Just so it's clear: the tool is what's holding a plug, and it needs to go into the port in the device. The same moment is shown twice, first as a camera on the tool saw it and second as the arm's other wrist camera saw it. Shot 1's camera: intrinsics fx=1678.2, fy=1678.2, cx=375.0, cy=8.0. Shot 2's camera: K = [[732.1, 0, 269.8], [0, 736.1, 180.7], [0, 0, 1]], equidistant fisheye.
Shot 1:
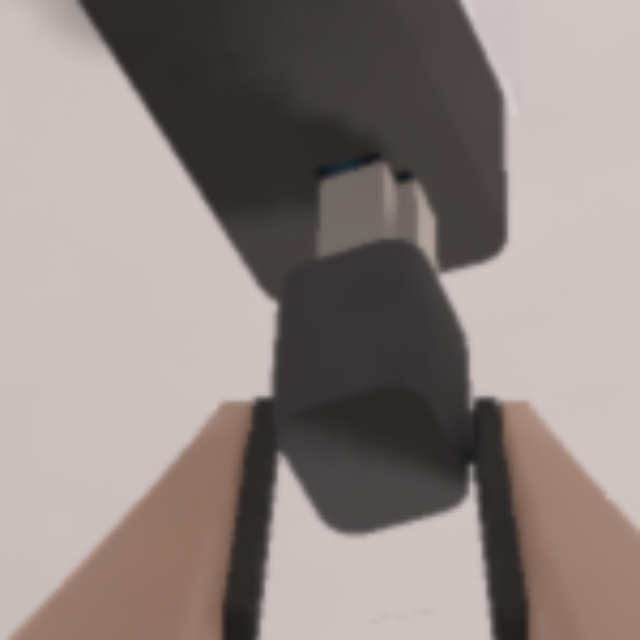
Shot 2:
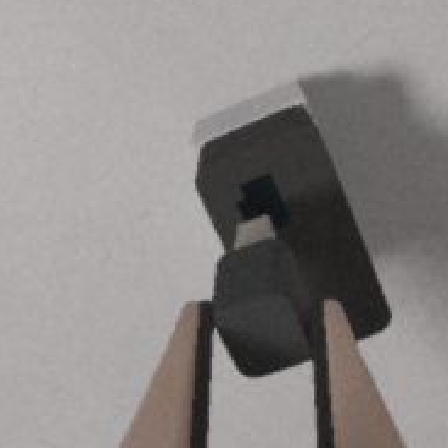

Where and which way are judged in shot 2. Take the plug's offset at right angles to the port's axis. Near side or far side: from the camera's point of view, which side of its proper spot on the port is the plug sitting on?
Far side

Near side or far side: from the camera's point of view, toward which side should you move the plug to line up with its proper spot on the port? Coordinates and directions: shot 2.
Near side

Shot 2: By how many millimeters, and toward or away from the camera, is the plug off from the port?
6 mm away from the camera.

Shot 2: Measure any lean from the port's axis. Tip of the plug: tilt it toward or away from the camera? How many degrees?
Away, 6°

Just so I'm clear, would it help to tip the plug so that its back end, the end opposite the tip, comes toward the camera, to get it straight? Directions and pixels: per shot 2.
Yes

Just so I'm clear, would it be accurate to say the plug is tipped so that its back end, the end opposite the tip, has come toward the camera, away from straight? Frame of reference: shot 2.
No

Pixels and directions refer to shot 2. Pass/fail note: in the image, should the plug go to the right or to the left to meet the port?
To the right

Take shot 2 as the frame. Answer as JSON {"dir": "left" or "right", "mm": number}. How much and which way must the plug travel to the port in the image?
{"dir": "right", "mm": 2}

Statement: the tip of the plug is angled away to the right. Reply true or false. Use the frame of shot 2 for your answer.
true

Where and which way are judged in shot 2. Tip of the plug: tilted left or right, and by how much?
Right by 4°
